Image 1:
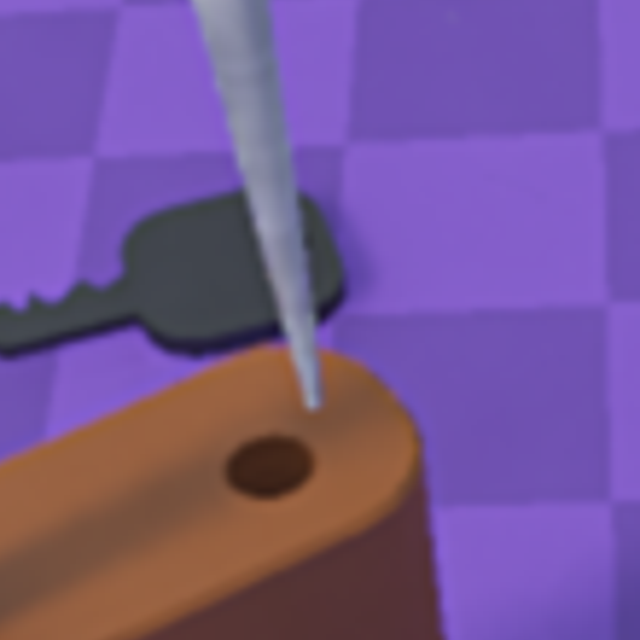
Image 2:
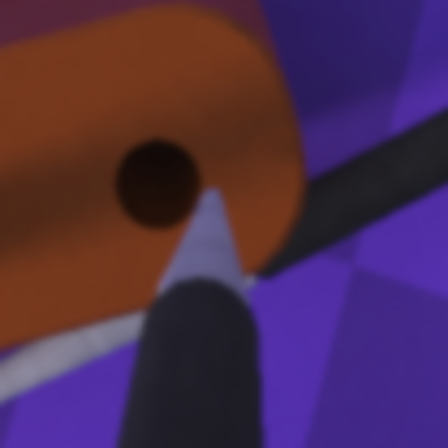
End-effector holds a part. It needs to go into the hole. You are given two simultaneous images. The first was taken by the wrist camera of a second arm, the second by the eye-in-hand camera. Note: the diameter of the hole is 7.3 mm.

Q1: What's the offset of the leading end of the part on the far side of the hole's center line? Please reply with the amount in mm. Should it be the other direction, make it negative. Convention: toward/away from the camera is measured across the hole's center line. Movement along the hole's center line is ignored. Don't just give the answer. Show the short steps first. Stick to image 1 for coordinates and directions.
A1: Tip at (315, 401), hole at (270, 466)
Gap along the axis ≈ 5.6 mm
Pushed straight in, it lands at (323, 452)
Its miss has a component of 6.1 px away from the camera
Scale that way ≈ 8.83 px/mm
Offset = 6.1 / 8.83 = 0.7 mm
=> 0.7
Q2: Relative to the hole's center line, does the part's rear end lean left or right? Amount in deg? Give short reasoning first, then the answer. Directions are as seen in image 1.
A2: Tip at (315, 401)
30 mm back along its center line: (249, 85)
If it were straight, that would be at (269, 95)
The difference has a component of 17.5 px left
At about 14.09 px/mm, that's 17.5 / 14.09 = 1.2 mm
Its rear end leans asin(1.2 / 30) = 2° that way, so its tip points right
=> left, 2°
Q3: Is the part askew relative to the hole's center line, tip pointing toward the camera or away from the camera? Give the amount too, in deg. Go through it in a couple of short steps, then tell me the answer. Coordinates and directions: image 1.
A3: Tip at (315, 401)
30 mm back along its center line: (249, 85)
If it were straight, that would be at (269, 95)
The difference has a component of 14.0 px away from the camera
At about 8.53 px/mm, that's 14.0 / 8.53 = 1.6 mm
Its rear end leans asin(1.6 / 30) = 3° that way, so its tip points toward the camera
=> toward, 3°
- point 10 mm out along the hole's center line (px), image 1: (254, 374)
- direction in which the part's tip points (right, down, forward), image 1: [0.16, 0.75, 0.64]
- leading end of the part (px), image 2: (212, 197)
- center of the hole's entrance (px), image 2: (158, 184)
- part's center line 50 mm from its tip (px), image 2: (200, 335)
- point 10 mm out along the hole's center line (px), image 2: (157, 211)
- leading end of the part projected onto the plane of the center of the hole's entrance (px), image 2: (210, 183)
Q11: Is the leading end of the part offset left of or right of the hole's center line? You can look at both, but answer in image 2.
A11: right
